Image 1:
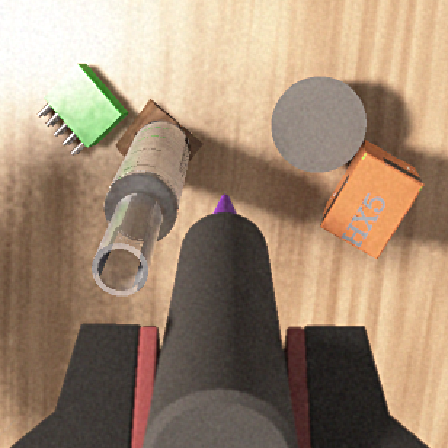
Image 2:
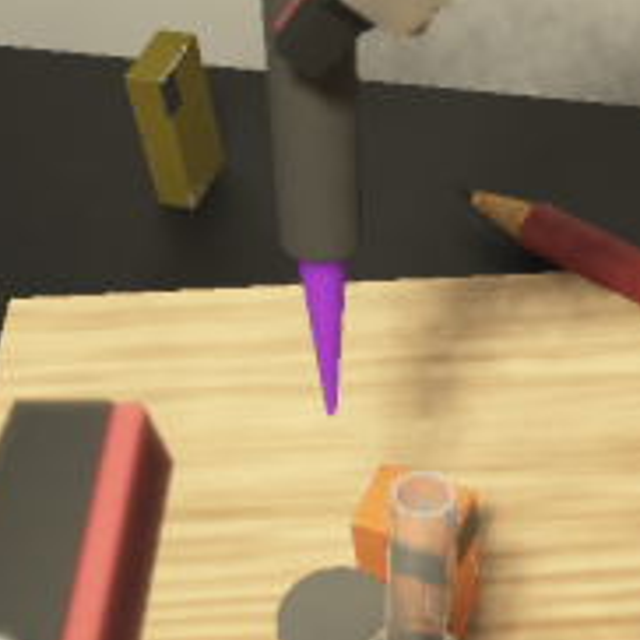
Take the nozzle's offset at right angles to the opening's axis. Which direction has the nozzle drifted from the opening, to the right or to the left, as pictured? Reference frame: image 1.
It has drifted to the right.
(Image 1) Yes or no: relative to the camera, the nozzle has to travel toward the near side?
No
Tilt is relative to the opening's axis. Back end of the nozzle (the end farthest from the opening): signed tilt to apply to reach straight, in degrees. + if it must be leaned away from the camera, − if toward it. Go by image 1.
2.4°
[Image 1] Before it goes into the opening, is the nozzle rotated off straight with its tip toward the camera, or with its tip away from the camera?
It's rotated with its tip away from the camera.
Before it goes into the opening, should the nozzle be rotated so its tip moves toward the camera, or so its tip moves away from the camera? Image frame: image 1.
It should be rotated so its tip moves toward the camera.
